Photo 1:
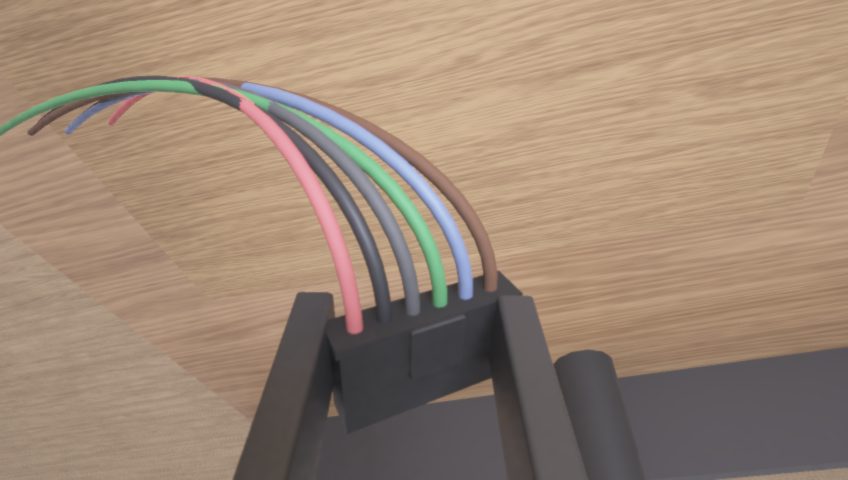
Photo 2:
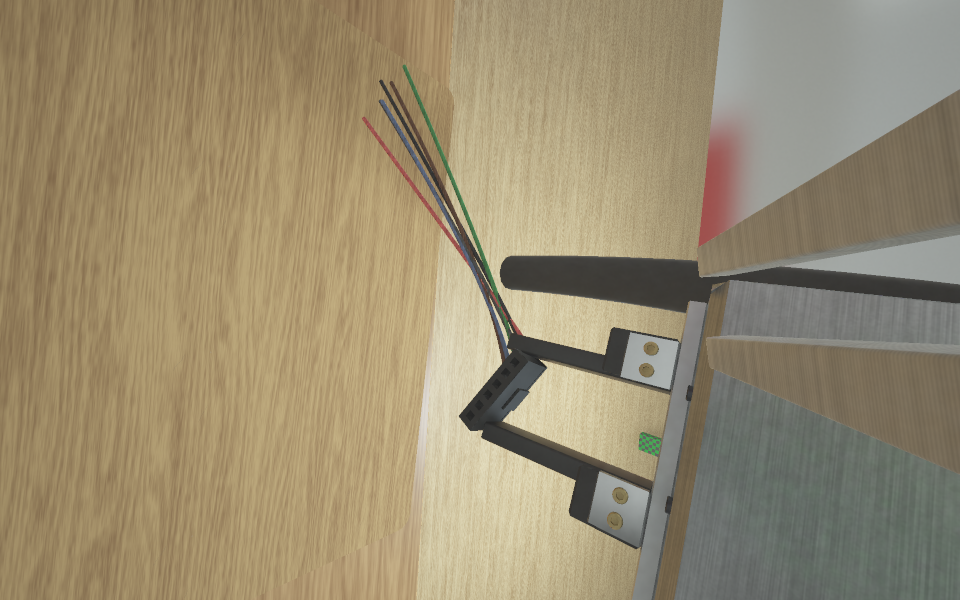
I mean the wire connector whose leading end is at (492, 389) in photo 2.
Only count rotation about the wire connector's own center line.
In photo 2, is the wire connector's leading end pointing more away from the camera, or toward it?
toward
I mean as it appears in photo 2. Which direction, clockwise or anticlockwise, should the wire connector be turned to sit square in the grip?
anticlockwise
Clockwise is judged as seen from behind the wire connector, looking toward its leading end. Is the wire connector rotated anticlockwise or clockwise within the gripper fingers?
anticlockwise
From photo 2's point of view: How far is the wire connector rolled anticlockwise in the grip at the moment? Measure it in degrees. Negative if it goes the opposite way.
-26
